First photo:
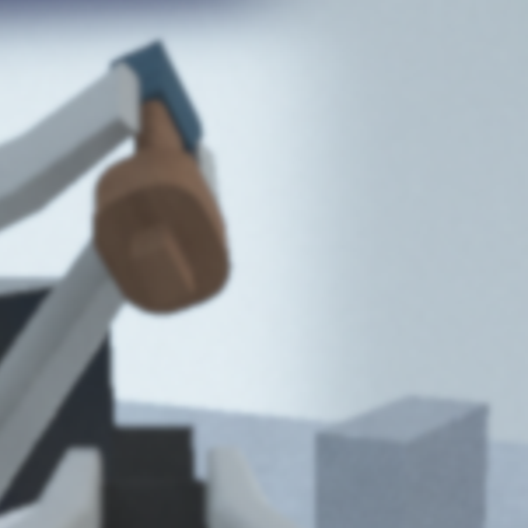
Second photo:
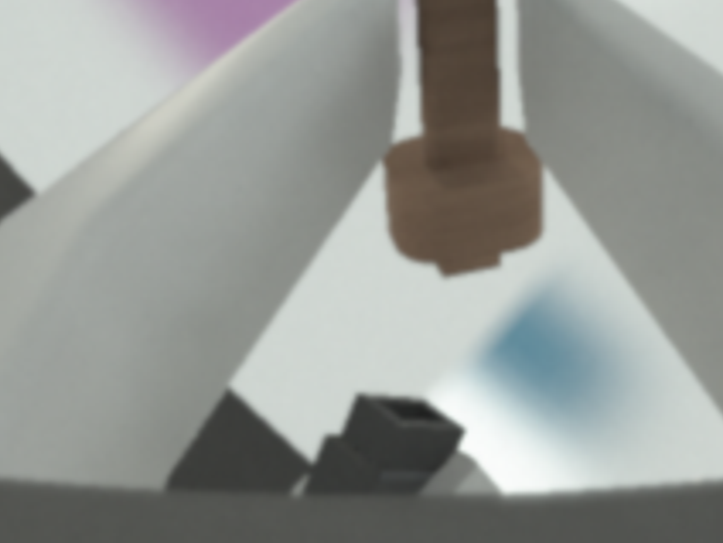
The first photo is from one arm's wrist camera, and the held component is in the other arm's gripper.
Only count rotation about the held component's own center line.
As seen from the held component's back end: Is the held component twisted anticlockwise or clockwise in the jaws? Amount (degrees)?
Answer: 17° anticlockwise
